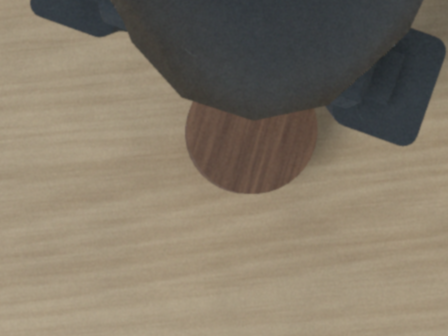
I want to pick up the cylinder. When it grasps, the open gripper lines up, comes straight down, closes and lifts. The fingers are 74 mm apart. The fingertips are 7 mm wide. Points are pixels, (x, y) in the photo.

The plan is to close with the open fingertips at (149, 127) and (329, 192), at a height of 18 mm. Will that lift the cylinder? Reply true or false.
true
